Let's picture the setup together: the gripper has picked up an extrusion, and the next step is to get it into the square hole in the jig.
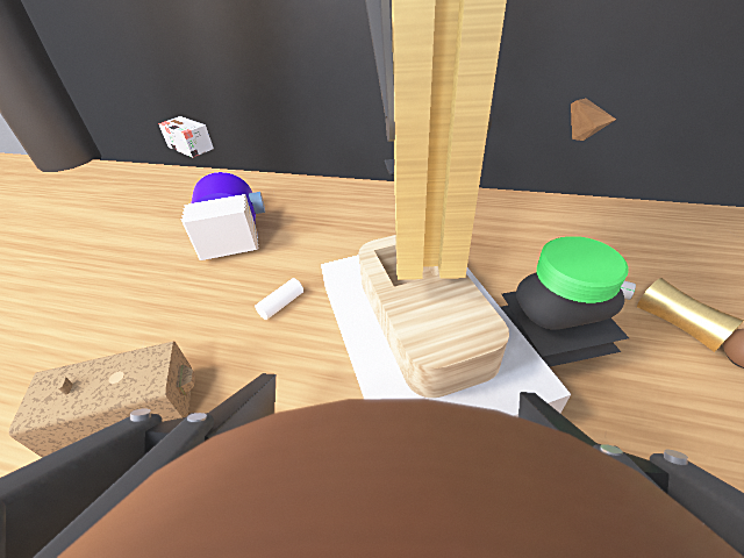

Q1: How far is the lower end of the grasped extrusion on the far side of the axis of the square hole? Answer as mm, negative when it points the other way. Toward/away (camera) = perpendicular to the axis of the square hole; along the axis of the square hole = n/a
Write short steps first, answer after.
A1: Lower end at (428, 257), square hole at (411, 260)
Gap along the axis ≈ 16.1 mm
Pushed straight in, it lands at (426, 282)
Its miss has a component of 21.8 px nearer to the camera
Scale that way ≈ 1.27 px/mm
Offset = 21.8 / 1.27 = 17.2 mm
Answer: -17.2
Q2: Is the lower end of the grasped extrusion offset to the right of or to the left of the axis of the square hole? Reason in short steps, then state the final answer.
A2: Lower end at (428, 257), square hole at (411, 260)
Gap along the axis ≈ 16.1 mm
Pushed straight in, it lands at (426, 282)
Its miss has a component of 16.2 px to the right
Scale that way ≈ 1.94 px/mm
Offset = 16.2 / 1.94 = 8.4 mm
Answer: Right
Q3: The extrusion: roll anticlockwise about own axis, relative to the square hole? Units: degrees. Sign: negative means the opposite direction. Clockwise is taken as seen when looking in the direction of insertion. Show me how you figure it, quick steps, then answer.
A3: Across its lower end, its midline runs from (396, 258) to (460, 256)
Matched to the square hole, that would run from (398, 265) to (456, 250)
So it's rolled about 19° clockwise
Answer: -19
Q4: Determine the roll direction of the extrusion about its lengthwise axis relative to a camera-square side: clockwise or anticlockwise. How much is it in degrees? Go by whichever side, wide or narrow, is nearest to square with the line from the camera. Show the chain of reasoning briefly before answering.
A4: Across its lower end, its midline runs from (396, 258) to (460, 256)
Square to the camera, that would run from (396, 256) to (460, 259)
So it's rolled about 7° anticlockwise
Answer: 7° anticlockwise
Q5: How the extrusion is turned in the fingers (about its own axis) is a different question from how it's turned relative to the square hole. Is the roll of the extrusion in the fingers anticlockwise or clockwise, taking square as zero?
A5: Clockwise
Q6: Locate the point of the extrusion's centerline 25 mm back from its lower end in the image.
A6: (430, 212)
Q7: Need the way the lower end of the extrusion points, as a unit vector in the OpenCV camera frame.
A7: [0.05, 0.74, 0.67]
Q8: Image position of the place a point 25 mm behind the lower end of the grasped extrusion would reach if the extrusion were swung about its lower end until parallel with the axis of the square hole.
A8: (430, 212)
